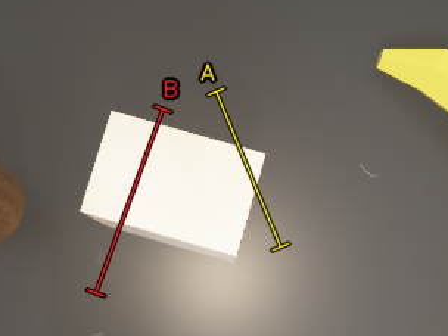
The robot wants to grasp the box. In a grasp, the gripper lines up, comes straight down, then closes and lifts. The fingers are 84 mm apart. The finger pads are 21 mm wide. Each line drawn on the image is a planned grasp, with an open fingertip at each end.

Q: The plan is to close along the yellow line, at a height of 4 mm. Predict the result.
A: It slips out as the fingers close.
